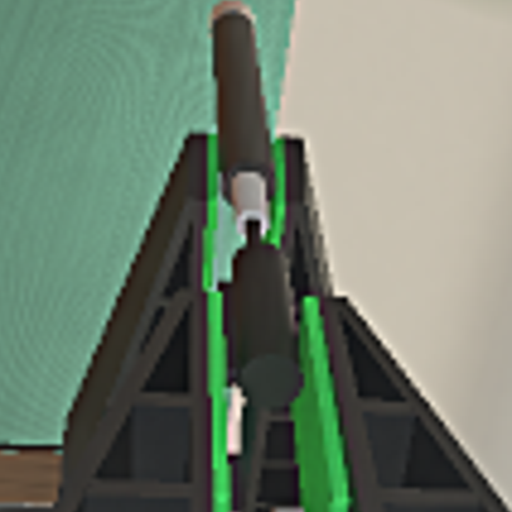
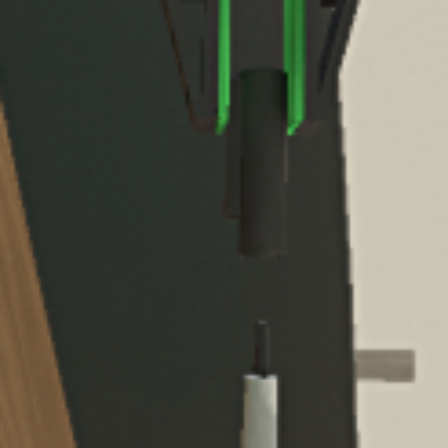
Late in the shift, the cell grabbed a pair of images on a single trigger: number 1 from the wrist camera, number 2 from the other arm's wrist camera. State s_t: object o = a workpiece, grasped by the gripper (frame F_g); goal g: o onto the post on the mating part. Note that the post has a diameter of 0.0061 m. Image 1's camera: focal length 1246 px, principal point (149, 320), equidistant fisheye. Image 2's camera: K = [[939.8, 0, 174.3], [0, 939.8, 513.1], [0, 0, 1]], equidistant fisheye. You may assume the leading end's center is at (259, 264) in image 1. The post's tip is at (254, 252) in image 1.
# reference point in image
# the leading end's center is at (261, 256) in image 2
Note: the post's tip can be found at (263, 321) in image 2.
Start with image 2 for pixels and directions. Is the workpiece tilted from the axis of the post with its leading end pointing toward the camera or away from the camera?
Toward
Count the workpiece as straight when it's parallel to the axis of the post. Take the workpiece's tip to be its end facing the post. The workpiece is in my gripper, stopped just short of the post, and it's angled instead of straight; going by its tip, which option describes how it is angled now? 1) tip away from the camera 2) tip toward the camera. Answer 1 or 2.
2
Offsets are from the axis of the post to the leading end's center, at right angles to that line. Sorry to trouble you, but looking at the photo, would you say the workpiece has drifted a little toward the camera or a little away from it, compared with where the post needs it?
away
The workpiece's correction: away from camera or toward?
Toward the camera.
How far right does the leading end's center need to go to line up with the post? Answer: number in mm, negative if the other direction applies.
0.5
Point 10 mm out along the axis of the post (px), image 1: (257, 283)
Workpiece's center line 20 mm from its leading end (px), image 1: (265, 331)
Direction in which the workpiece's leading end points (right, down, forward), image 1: [0.03, -0.49, 0.87]
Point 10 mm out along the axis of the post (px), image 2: (264, 263)
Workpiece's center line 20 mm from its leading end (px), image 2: (263, 144)
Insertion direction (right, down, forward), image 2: [-0.02, 0.97, 0.25]
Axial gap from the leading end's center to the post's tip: 11.3 mm
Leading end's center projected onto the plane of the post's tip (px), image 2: (260, 320)
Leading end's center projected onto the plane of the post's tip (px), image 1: (255, 229)
